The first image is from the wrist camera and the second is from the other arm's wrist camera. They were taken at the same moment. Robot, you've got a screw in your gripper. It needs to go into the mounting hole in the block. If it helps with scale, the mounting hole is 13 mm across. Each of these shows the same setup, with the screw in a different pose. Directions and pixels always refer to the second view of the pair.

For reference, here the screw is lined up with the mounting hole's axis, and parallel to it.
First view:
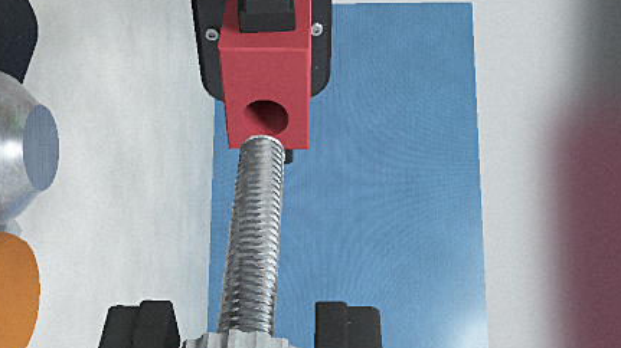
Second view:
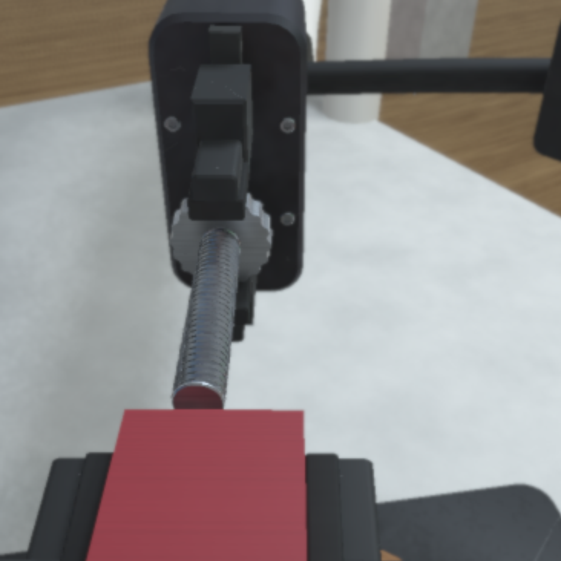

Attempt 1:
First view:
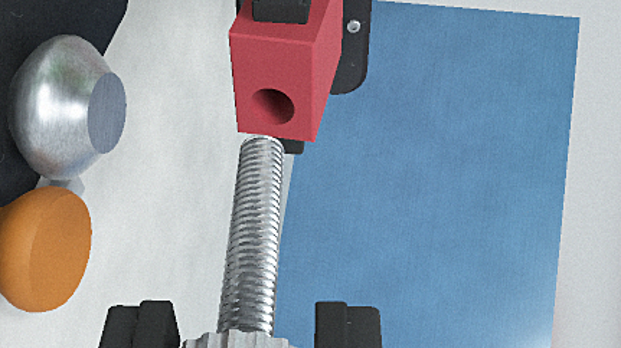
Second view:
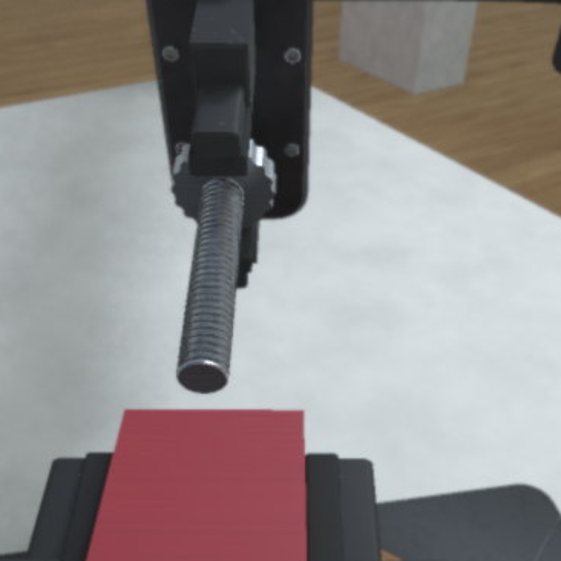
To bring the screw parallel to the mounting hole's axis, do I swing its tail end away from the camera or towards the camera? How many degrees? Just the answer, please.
Away, 11°
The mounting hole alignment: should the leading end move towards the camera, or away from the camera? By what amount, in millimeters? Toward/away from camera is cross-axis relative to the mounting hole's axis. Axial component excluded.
Away, 2 mm

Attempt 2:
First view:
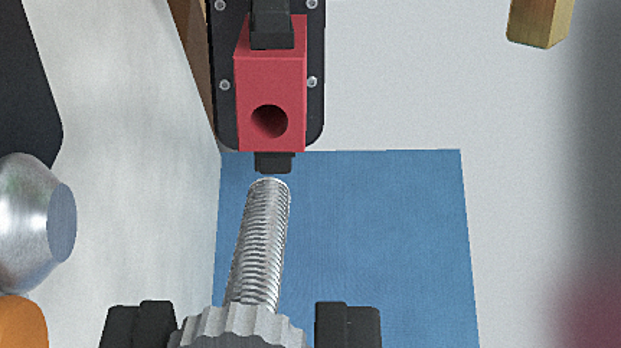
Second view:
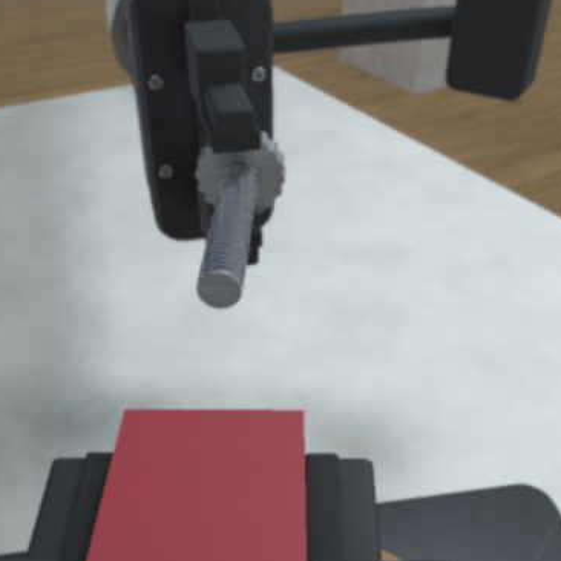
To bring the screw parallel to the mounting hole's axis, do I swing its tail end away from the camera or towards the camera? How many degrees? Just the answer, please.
Towards, 1°
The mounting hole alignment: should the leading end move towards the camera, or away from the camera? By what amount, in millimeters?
Away, 4 mm
